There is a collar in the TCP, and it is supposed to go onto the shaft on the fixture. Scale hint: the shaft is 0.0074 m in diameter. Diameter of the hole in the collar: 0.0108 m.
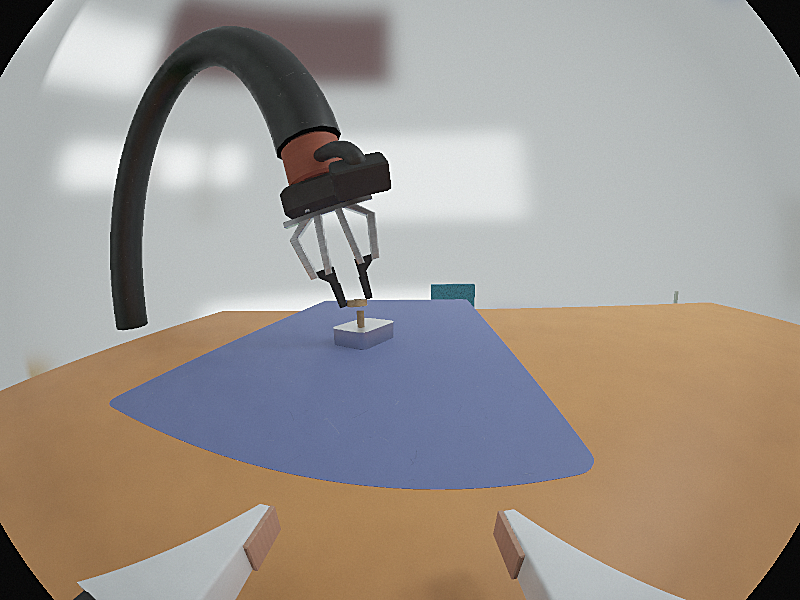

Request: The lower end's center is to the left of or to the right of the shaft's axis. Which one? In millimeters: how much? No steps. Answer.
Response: left, 2.8 mm
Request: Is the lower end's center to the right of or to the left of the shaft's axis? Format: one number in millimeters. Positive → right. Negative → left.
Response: -2.8
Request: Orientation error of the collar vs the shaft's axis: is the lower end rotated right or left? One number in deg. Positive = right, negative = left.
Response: 2
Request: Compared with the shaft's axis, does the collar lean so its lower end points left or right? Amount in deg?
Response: right, 2°
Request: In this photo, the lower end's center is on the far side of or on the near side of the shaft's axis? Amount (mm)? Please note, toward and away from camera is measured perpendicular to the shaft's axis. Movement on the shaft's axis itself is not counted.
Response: Unclear from this view: probably between 11.0 mm to the near side and 12.0 mm to the far side. A closer look or another angle would help.
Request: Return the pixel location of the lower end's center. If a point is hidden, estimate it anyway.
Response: x=357, y=306
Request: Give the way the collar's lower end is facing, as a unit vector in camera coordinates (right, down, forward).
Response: [0.06, 0.99, 0.09]
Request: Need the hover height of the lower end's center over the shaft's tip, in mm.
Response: 5.2 mm
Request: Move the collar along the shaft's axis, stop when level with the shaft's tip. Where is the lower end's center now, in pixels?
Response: x=357, y=311
